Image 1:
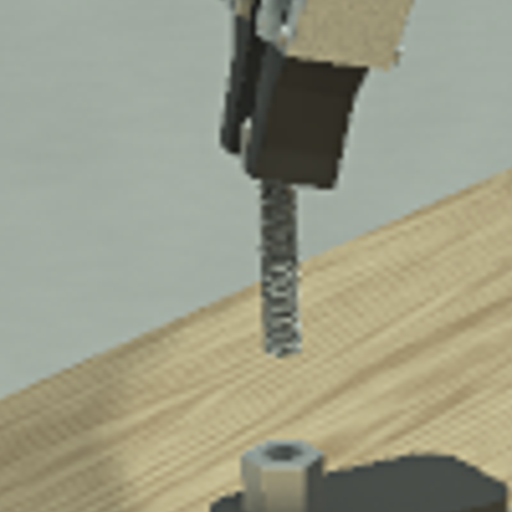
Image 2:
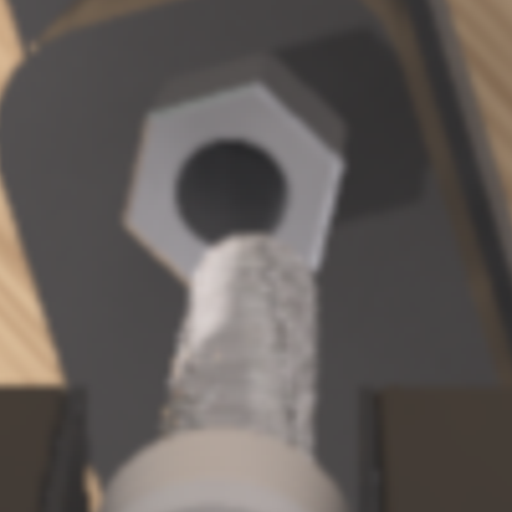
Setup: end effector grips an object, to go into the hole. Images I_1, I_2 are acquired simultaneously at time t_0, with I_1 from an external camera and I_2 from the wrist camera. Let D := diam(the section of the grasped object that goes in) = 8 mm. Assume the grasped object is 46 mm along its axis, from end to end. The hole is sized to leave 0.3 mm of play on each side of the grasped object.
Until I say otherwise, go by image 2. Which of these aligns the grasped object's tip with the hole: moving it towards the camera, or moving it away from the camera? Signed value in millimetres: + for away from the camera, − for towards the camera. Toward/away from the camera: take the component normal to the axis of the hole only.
-0.2
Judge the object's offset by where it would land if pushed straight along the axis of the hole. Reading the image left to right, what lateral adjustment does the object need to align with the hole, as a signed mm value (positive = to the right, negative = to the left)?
-3.3 mm
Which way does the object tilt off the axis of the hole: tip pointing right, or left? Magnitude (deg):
1.9 degrees left
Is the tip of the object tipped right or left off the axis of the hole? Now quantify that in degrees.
1.9 degrees left
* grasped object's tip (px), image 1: (282, 352)
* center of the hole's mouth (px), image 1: (283, 453)
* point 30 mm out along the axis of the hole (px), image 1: (280, 309)
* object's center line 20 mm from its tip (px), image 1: (279, 254)
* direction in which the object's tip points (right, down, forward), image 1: [0.04, 0.92, 0.40]
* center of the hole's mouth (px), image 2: (231, 194)
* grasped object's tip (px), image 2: (254, 293)
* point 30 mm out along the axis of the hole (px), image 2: (189, 327)
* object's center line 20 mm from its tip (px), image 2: (240, 405)
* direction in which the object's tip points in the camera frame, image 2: [0.03, -0.09, 0.99]
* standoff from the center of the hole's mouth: 20.0 mm
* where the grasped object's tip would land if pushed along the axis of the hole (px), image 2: (273, 208)
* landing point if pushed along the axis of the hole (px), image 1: (284, 447)
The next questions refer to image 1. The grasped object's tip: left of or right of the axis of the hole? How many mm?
0.3 mm right
